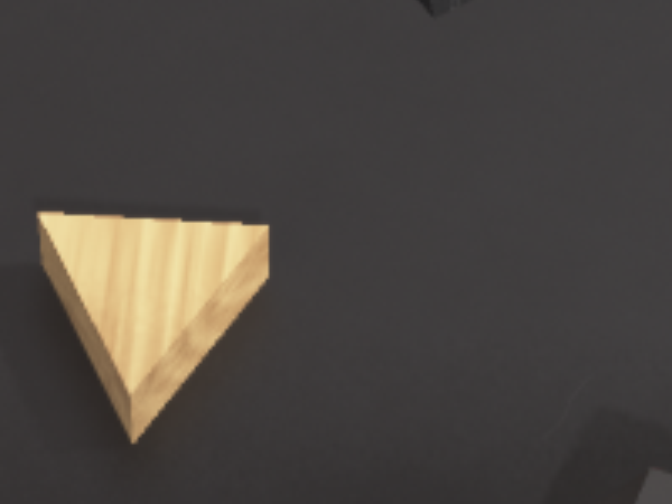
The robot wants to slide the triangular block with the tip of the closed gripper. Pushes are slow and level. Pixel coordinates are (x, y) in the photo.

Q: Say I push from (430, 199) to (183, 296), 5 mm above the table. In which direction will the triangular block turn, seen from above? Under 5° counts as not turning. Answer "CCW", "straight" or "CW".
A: straight
